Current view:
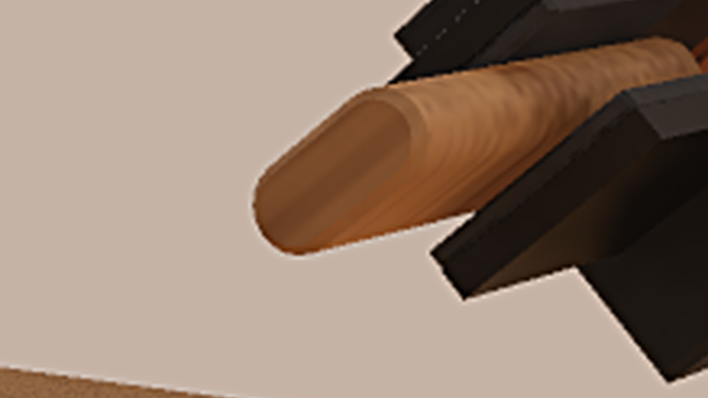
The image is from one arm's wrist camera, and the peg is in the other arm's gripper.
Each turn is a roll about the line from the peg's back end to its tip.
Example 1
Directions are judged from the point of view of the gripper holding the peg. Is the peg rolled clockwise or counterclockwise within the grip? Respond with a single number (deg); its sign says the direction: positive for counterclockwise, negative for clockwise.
+2.6

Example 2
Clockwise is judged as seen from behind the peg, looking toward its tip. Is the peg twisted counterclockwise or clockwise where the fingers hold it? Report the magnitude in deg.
Counterclockwise, 2.6°

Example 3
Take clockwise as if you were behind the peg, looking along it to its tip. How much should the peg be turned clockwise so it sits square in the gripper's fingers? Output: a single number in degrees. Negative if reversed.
+2.6

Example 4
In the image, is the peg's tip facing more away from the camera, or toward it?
Toward
